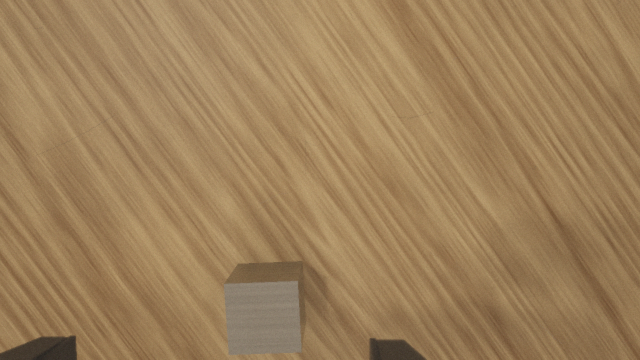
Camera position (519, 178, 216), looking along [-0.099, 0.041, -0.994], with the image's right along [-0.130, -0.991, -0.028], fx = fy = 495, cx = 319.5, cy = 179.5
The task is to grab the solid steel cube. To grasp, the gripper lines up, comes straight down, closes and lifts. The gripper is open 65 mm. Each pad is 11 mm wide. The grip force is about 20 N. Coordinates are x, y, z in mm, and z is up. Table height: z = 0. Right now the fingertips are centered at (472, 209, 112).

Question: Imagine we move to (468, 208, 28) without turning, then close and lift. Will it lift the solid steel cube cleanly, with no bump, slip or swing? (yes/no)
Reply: no

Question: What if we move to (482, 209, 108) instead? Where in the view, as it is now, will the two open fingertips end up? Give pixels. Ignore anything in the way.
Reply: (79, 305) and (362, 307)

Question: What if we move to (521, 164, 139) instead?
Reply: (212, 103) and (639, 101)
